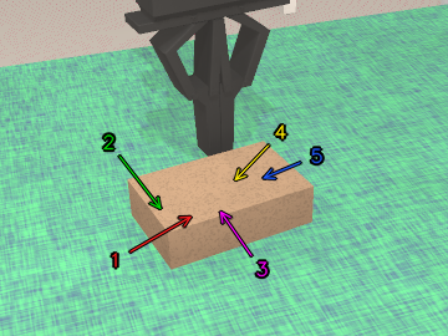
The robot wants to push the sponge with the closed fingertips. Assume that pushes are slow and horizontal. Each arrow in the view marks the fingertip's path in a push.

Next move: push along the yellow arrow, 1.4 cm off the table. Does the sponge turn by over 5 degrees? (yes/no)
yes
